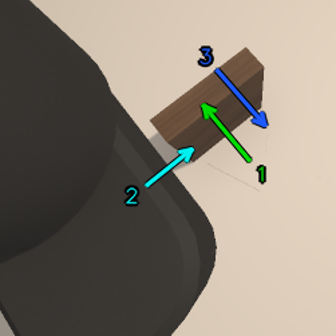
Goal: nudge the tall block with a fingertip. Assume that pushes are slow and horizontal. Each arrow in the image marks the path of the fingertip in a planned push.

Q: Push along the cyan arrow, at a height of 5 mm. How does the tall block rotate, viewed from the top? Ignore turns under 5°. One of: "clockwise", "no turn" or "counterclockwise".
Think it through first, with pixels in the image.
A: The push goes from (147, 185) to (191, 149).
In the image, it goes mostly right.
The center of mass is at (216, 112). Projected to the push's height, it's at (221, 125).
The push's line passes through the center of mass.
Pushing right, through the center of mass, slides it with almost no turn.
Answer: no turn
